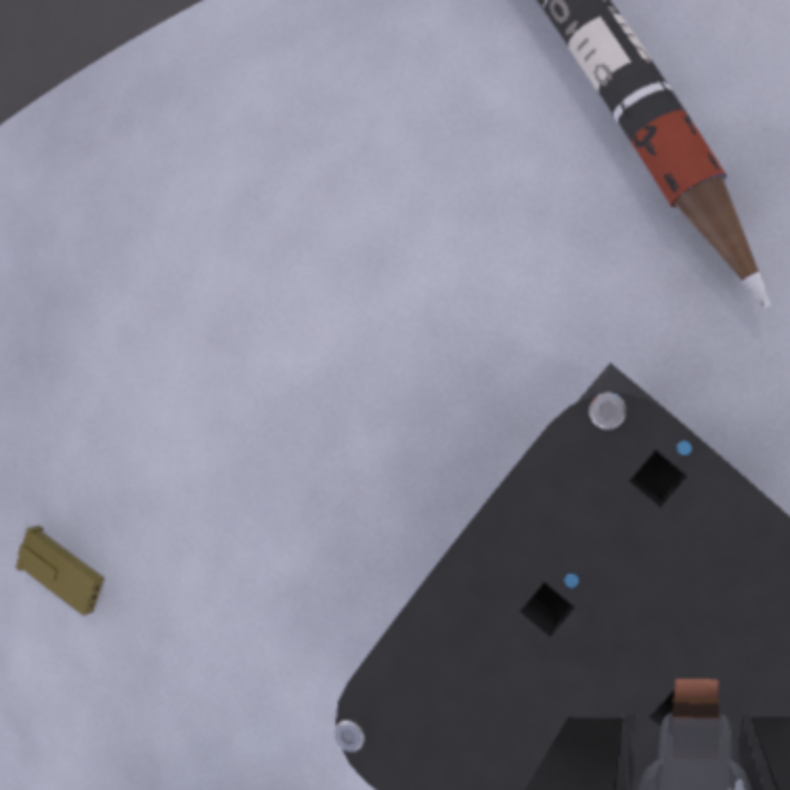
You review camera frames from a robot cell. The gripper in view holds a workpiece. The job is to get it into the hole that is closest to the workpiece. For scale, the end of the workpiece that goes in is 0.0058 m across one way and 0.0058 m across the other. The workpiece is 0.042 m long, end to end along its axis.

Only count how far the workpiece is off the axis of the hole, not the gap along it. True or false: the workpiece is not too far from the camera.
True

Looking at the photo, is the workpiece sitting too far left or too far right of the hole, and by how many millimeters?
Too far right, 3 mm

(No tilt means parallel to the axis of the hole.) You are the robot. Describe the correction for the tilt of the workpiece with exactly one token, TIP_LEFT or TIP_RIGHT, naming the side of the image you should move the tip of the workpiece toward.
TIP_LEFT

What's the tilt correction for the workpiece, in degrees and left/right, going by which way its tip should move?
3° left

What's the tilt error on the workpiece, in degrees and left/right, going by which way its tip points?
3° right
